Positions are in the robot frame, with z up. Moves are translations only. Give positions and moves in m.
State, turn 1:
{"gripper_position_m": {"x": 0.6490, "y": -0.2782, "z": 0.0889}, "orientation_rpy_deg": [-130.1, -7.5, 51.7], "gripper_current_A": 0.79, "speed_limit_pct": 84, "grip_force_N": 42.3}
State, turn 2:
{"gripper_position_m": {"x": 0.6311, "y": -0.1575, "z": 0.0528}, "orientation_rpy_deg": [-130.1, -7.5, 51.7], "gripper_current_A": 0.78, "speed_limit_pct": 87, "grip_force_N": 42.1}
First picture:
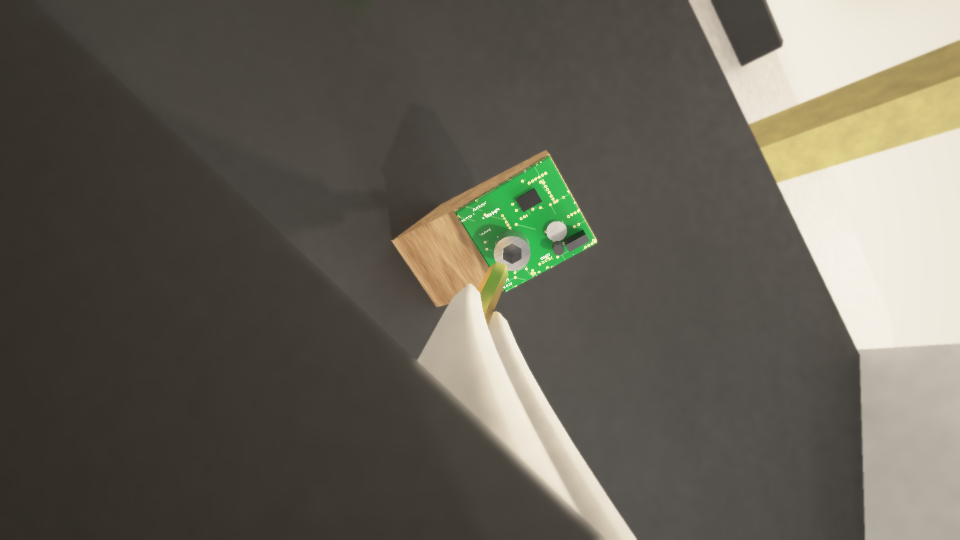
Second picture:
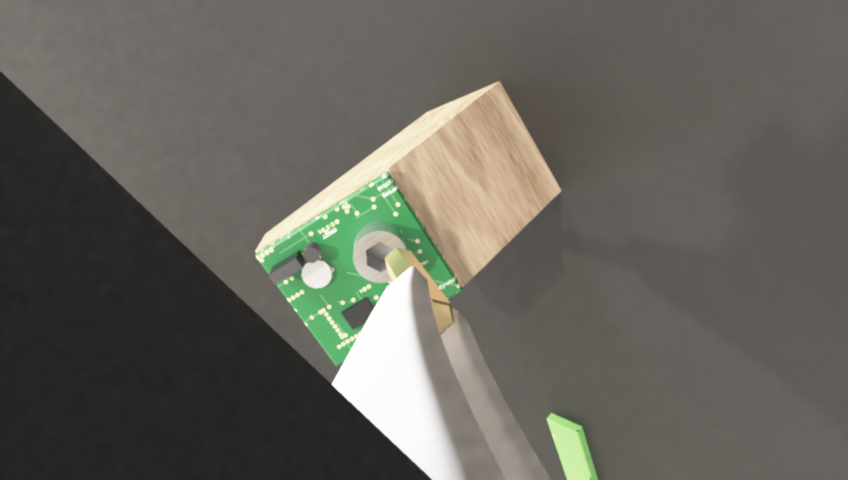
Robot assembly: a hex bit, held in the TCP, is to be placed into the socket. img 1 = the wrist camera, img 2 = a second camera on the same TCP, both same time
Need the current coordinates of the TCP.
{"x": 0.6311, "y": -0.1575, "z": 0.0528}
